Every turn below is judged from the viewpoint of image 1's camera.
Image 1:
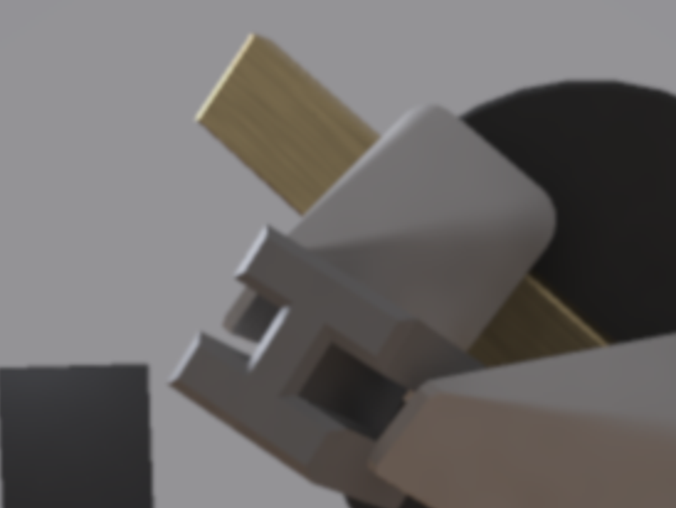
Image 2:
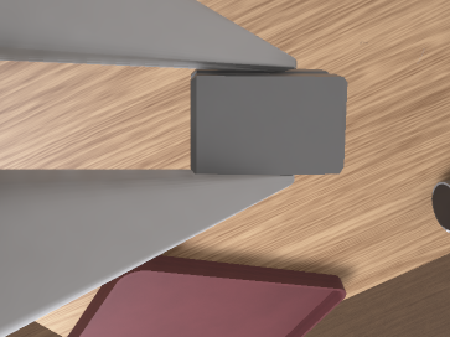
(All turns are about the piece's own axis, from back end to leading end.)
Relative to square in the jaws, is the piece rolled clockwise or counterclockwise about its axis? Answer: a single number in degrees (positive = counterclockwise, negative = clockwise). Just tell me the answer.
+10
